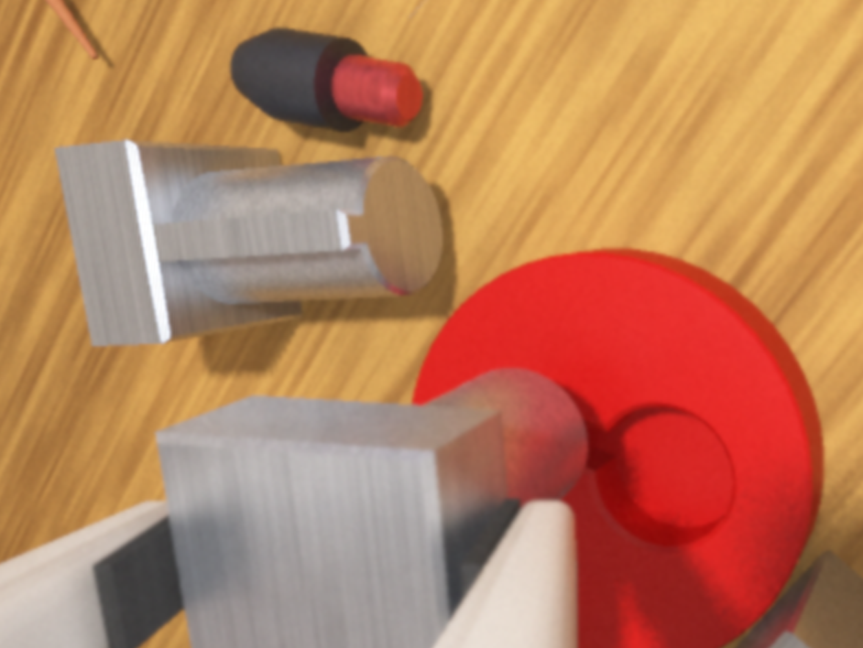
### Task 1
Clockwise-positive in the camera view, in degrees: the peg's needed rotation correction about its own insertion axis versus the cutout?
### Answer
17.9°
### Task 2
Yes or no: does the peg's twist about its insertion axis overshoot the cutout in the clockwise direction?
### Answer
No
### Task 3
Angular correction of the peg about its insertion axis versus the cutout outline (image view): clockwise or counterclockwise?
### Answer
clockwise
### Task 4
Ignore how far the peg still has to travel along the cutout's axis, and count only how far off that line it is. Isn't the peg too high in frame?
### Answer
Yes
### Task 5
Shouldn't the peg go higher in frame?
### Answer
No
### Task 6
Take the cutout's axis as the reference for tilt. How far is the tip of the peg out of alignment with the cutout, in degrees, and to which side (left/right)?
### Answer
2.5 degrees, left
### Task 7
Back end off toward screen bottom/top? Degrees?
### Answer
Toward screen bottom, 3.1°
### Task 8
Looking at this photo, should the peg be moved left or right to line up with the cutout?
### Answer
It should be moved right.
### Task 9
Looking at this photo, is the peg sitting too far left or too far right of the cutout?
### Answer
It's sitting too far left.
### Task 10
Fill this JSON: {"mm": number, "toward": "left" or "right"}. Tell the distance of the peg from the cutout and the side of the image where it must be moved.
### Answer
{"mm": 21.4, "toward": "right"}
